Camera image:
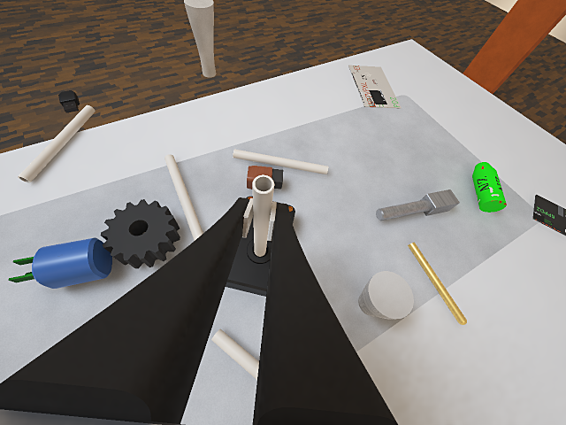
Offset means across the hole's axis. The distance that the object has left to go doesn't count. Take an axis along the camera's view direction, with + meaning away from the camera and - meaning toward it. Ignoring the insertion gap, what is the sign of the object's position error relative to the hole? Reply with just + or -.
-
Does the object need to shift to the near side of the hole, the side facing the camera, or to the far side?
far
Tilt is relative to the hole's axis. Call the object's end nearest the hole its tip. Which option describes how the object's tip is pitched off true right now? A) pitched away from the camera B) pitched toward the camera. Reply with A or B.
A
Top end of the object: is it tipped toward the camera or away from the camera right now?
toward
